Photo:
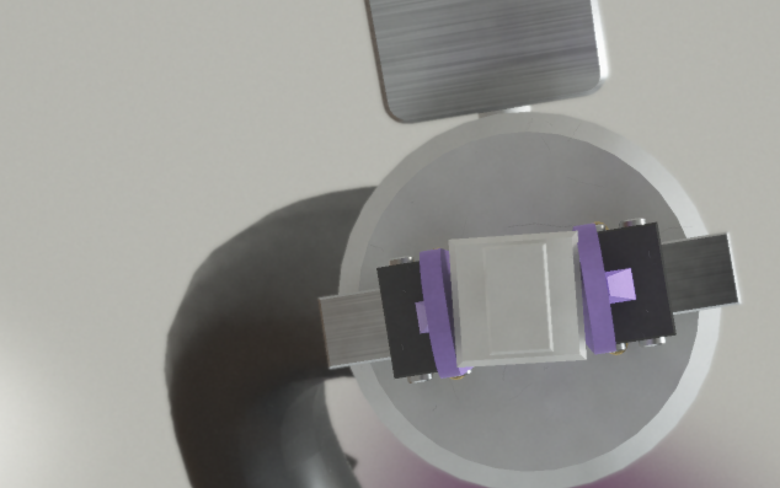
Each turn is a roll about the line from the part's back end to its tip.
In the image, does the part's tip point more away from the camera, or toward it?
toward

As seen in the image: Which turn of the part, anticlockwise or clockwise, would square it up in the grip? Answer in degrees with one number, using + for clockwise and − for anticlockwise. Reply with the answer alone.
-5

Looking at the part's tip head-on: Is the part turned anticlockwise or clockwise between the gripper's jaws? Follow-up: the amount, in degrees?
5 degrees clockwise
